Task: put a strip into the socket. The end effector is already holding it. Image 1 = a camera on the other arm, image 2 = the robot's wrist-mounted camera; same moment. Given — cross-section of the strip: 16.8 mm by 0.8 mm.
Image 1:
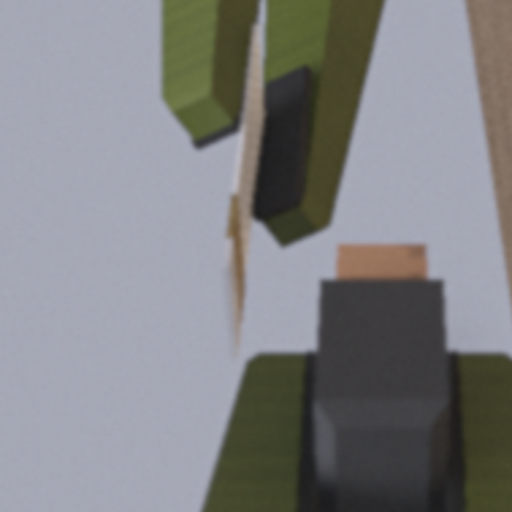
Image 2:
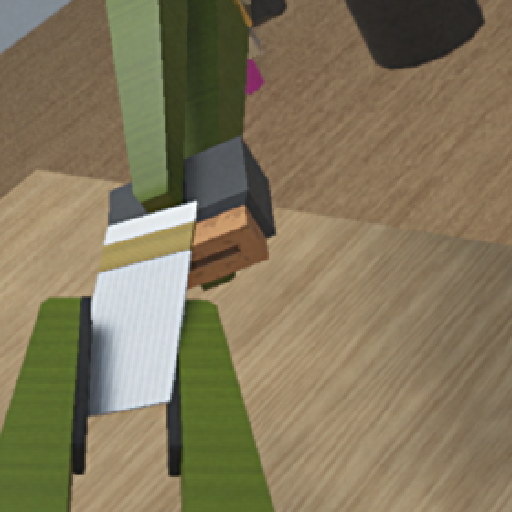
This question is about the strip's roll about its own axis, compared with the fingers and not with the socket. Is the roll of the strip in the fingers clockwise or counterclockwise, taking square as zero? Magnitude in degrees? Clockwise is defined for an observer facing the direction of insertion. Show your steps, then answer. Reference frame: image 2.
Across its leading end, its midline runs from (109, 228) to (197, 203)
Square in the fingers, that would run from (102, 210) to (203, 222)
So it's rolled about 31° counterclockwise
Final answer: 31 deg counterclockwise
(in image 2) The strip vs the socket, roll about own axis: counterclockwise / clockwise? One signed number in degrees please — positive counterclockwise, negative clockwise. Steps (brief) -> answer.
Across its leading end, its midline runs from (109, 228) to (197, 203)
Matched to the socket, that would run from (109, 227) to (197, 203)
So it's rolled about 1° counterclockwise
Final answer: 1
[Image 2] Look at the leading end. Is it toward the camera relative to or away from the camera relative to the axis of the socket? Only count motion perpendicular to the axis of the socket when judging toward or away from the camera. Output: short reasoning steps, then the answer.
Image 2: leading end at (152, 216), socket at (192, 267)
Image 1: leading end at (229, 315), socket at (381, 331)
Let g be the gap along the axis, d the offset away from image 2's camera, and s the offset to the right in image 2
s ≈ -6.5 mm
In image 2 it looks -8.6 mm out along the axis: 0.7 g + 0.71 d + 0.02 s = -8.6
In image 1 it looks -16.5 mm across the axis (right is positive): 0.9 d + 0.44 s = -16.5
Solving: g = 3.3 mm, d = -15.2 mm
Final answer: Toward
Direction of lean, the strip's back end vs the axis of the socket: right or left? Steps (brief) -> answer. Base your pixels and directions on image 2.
Leading end at (152, 216)
30 mm back along its center line: (124, 370)
If it were straight, that would be at (153, 357)
The difference has a component of 29.9 px left
At about 7.02 px/mm, that's 29.9 / 7.02 = 4.3 mm
Its back end leans asin(4.3 / 30) = 8° that way, so its leading end points right
Final answer: Left
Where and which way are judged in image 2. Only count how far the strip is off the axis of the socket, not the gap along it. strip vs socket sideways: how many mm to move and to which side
6.5 mm, right
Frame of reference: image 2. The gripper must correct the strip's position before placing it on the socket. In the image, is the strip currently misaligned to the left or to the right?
To the left
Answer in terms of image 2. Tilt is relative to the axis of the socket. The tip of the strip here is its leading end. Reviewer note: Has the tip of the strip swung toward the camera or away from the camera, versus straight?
The tip has swung 6° toward the camera.
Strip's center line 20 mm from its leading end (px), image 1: (246, 173)
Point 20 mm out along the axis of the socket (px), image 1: (381, 207)
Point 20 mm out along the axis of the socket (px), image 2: (197, 355)
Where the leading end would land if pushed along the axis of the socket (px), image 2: (152, 202)
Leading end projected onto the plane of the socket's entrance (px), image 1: (227, 337)
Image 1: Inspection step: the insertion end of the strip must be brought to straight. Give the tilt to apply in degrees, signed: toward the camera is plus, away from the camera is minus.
10°
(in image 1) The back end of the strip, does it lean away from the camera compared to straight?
No
